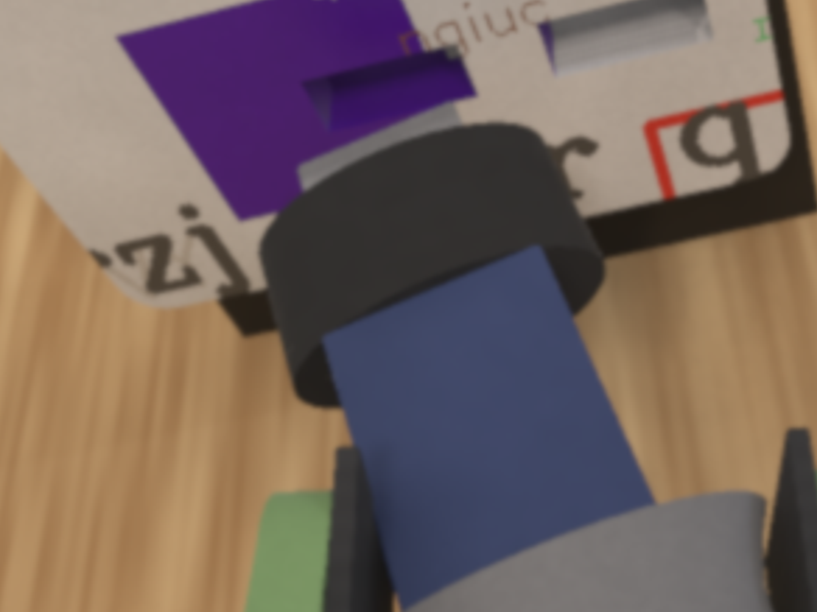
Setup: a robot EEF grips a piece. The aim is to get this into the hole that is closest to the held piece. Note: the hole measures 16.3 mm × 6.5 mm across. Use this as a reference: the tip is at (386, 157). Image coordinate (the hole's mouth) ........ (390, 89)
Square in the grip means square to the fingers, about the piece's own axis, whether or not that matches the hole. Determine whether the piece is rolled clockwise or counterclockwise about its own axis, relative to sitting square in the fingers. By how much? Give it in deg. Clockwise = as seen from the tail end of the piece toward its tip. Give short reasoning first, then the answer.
Across its tip, its midline runs from (314, 188) to (459, 127)
Square in the fingers, that would run from (308, 172) to (463, 143)
So it's rolled about 14° counterclockwise
Final answer: Counterclockwise, 14°

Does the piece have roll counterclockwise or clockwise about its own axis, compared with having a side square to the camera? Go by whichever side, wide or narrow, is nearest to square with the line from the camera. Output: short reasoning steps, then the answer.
Across its tip, its midline runs from (314, 188) to (459, 127)
Square to the camera, that would run from (311, 183) to (461, 132)
So it's rolled about 5° counterclockwise
Final answer: Counterclockwise

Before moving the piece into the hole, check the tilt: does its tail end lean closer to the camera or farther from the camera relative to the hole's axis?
Closer

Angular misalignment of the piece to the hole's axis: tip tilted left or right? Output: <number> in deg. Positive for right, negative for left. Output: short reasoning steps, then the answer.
Tip at (386, 157)
50 mm back along its center line: (530, 545)
If it were straight, that would be at (362, 605)
The difference has a component of 160.5 px right
At about 13.4 px/mm, that's 160.5 / 13.4 = 12.0 mm
Its tail end leans asin(12.0 / 50) = 14° that way, so its tip points left
Final answer: -14
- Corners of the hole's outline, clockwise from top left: (300, 81), (456, 42), (479, 96), (328, 132)
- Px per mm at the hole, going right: 10.3
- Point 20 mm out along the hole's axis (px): (382, 231)
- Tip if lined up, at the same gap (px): (386, 157)
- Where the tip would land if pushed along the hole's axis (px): (390, 89)
